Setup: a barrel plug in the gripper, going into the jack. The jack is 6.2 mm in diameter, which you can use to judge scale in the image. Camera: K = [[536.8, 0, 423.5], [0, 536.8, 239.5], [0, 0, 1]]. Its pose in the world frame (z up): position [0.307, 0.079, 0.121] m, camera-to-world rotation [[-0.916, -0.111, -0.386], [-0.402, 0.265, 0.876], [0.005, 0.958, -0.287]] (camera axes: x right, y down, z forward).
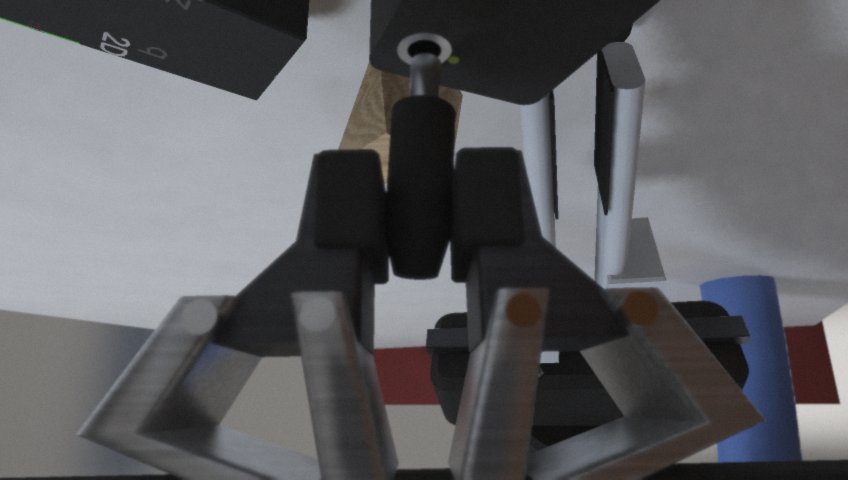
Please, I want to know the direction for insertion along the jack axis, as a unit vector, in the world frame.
[0.00, 0.00, -1.00]

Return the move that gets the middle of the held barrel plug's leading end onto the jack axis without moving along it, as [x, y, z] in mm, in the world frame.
[1.1, -1.8, 0.0]

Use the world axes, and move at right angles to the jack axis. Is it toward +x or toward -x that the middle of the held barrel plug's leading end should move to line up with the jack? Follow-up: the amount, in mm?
1 mm +x

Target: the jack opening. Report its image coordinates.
(424, 50)

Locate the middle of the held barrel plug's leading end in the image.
(426, 58)

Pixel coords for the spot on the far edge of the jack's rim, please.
(424, 60)

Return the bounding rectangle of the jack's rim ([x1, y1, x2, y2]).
[407, 39, 441, 60]

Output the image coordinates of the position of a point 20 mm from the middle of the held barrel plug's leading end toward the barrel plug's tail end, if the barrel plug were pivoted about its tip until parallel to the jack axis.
(426, 158)

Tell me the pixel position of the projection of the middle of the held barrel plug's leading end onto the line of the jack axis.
(424, 51)

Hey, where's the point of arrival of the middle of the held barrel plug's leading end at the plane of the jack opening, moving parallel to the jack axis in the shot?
(426, 57)
